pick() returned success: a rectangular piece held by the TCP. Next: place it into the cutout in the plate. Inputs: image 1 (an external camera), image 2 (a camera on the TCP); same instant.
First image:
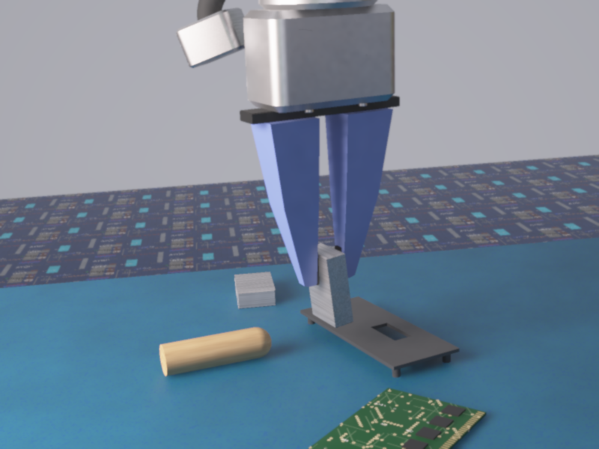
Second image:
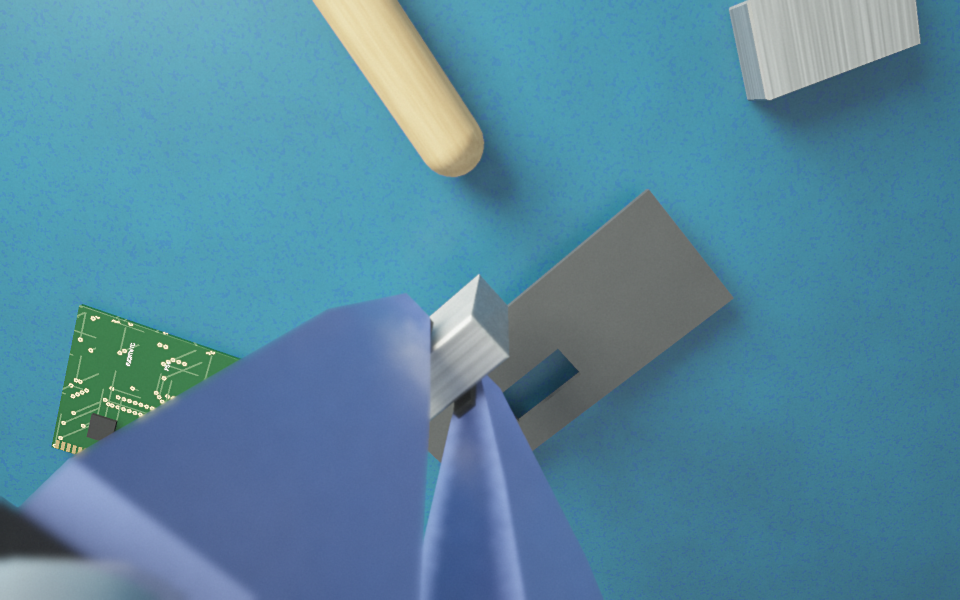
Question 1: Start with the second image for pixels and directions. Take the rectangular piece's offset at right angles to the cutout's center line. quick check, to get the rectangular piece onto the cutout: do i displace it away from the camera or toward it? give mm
away from the camera, 34.5 mm
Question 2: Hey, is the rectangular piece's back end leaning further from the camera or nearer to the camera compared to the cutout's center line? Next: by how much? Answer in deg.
nearer, 4°
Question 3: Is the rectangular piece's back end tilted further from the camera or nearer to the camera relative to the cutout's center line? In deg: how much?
nearer, 4°
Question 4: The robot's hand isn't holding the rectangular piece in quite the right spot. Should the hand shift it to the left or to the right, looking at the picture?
It should shift it to the right.
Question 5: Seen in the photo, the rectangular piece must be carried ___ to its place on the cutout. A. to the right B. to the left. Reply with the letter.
A
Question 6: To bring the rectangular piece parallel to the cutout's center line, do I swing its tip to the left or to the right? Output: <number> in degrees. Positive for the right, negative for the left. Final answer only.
-3
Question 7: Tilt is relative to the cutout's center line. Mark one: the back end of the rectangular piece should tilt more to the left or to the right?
right
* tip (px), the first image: [332, 318]
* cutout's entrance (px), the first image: [390, 331]
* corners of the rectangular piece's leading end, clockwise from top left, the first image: [314, 315], [330, 309], [352, 322], [336, 327]
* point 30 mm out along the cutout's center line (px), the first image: [389, 286]
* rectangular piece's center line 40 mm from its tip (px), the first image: [324, 257]
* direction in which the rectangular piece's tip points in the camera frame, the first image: [0.13, 0.95, 0.30]
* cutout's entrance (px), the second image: [538, 386]
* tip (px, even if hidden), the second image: [458, 319]
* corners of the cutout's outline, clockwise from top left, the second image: [495, 398], [557, 348], [581, 374], [519, 422]
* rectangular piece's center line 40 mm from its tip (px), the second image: [444, 369]
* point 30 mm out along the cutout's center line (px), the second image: [550, 433]
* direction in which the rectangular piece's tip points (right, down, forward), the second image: [0.04, -0.25, 0.97]
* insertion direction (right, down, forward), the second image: [-0.02, -0.32, 0.95]
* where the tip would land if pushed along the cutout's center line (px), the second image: [459, 300]
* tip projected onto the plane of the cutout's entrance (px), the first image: [334, 345]
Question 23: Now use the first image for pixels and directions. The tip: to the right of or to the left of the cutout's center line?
left
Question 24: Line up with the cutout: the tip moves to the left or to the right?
right
